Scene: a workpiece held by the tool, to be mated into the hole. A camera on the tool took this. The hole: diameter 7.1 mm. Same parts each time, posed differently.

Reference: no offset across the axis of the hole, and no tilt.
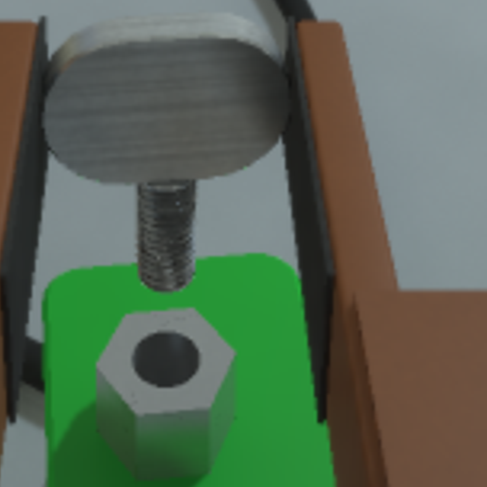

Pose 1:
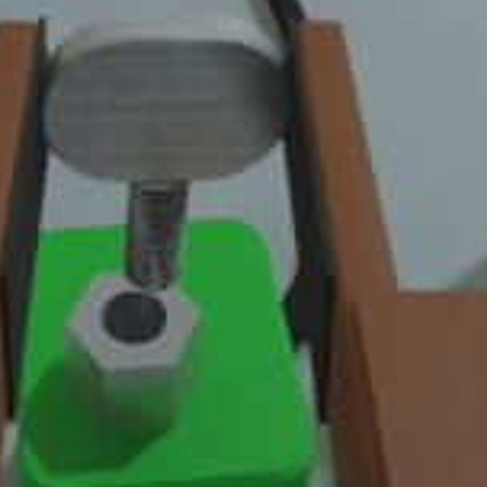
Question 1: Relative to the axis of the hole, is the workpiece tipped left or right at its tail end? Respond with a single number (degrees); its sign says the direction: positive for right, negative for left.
3
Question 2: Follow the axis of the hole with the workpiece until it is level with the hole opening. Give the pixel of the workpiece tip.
(150, 356)

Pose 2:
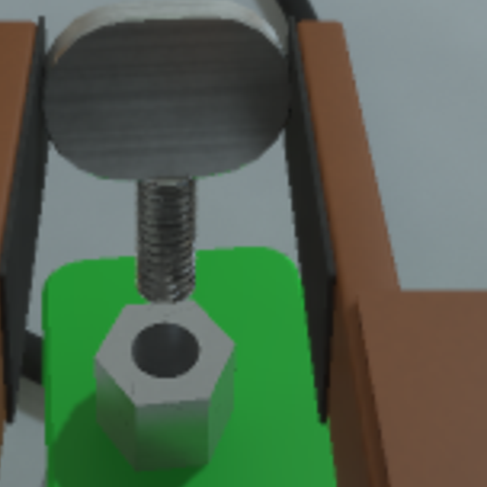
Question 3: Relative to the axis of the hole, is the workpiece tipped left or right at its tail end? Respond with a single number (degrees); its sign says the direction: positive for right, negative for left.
0
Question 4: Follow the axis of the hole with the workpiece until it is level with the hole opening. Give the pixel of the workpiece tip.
(165, 379)

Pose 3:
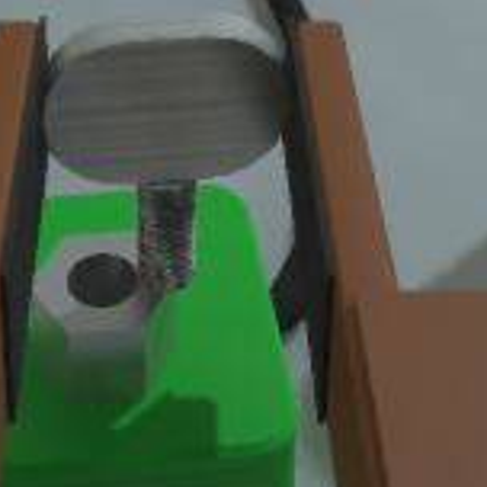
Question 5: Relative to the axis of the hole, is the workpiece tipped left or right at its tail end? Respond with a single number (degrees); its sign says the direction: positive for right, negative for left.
0
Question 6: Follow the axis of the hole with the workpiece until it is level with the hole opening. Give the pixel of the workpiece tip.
(166, 273)

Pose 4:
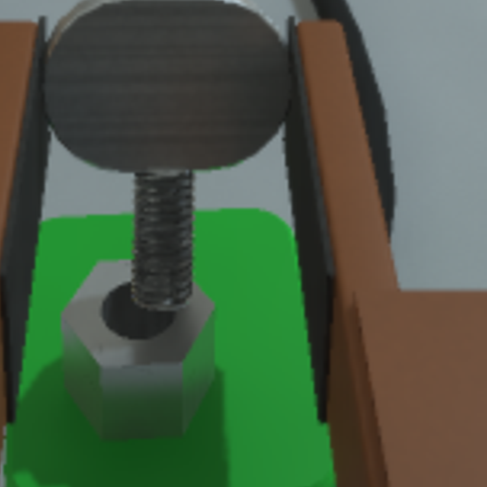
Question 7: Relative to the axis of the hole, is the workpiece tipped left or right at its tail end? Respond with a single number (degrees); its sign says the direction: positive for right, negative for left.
2
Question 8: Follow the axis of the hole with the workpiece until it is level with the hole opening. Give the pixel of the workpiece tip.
(162, 306)

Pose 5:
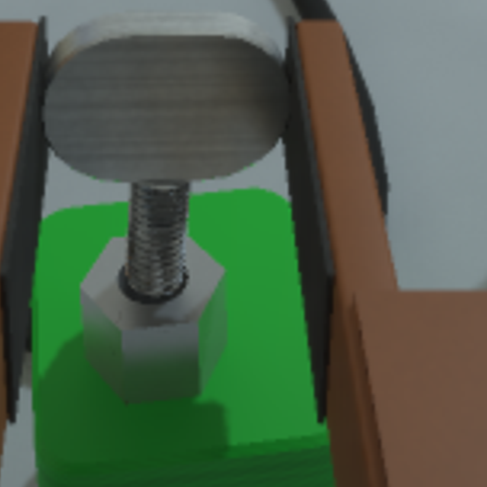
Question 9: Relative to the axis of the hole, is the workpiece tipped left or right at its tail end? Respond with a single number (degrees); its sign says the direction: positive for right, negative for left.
5
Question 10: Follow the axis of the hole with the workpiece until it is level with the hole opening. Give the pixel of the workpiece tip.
(154, 280)

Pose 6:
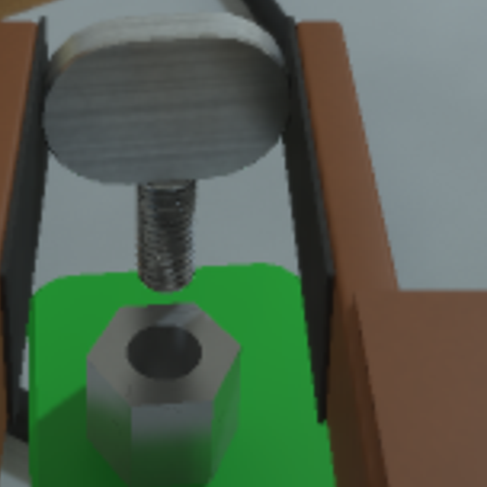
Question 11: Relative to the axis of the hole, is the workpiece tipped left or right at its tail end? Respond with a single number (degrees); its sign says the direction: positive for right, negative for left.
-1
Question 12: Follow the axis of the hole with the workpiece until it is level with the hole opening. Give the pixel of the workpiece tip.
(165, 287)

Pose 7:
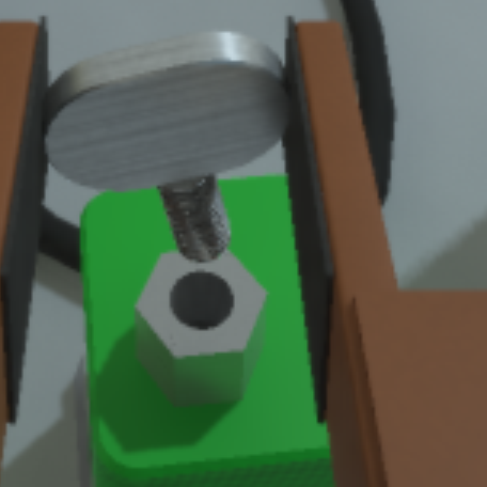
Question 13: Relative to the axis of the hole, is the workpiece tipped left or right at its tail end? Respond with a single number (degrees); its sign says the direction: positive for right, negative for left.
-10
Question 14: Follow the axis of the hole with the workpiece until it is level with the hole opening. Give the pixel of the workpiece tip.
(202, 309)
